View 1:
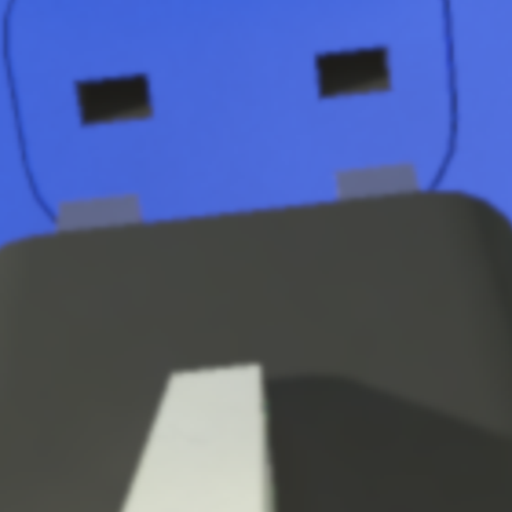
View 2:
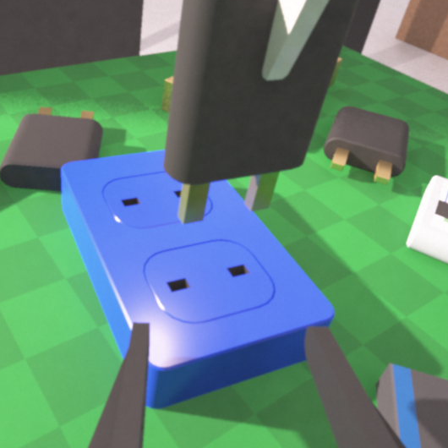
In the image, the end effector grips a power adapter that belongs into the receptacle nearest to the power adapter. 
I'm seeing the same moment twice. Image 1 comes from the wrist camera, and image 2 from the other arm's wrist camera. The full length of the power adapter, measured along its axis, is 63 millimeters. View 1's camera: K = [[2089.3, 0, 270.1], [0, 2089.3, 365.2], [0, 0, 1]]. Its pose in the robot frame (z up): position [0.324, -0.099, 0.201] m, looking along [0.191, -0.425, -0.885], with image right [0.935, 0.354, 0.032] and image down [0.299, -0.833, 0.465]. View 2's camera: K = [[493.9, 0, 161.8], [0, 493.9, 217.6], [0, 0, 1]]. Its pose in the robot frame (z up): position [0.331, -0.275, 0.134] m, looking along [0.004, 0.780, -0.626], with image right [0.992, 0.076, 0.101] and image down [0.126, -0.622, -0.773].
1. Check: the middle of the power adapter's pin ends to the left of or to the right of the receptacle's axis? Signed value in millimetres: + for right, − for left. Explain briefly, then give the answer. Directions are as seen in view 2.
Tip at (223, 213), receptacle at (209, 277)
Gap along the axis ≈ 26.8 mm
Pushed straight in, it lands at (209, 277)
Its miss has a component of 0.0 px right
Scale that way ≈ 3.09 px/mm
Offset = 0.0 / 3.09 = 0.0 mm
=> 0.0

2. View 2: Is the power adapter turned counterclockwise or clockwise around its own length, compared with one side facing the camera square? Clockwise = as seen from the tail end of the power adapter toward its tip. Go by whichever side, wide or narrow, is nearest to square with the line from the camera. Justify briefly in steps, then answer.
Across its tip, its midline runs from (180, 221) to (264, 205)
Square to the camera, that would run from (176, 202) to (272, 224)
So it's rolled about 36° counterclockwise
=> counterclockwise
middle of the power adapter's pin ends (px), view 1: (239, 202)
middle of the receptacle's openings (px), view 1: (233, 86)
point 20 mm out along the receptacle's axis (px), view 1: (237, 169)
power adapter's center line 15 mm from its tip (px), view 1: (242, 283)
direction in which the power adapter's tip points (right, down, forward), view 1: [-0.03, -0.47, 0.88]
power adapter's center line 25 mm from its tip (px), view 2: (241, 138)
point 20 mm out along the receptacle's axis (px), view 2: (219, 231)
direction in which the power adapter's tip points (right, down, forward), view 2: [-0.10, 0.77, 0.63]
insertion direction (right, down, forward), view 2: [-0.10, 0.77, 0.63]
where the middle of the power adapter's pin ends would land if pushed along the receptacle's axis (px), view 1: (233, 86)
